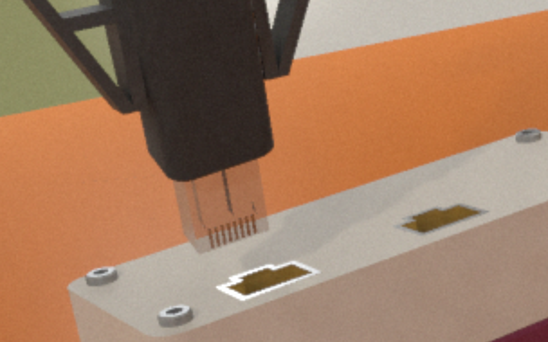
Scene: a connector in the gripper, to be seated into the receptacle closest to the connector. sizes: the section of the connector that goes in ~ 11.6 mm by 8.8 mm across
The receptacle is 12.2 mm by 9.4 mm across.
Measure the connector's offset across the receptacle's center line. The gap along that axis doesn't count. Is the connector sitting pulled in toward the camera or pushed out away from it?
Pulled in toward the camera, 2 mm.
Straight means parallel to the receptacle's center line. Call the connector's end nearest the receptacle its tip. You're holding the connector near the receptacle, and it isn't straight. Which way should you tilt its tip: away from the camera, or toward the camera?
toward
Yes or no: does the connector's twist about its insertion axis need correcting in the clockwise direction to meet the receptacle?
No
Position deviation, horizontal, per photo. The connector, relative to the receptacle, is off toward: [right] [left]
Left
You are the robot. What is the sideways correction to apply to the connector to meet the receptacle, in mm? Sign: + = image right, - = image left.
+5 mm
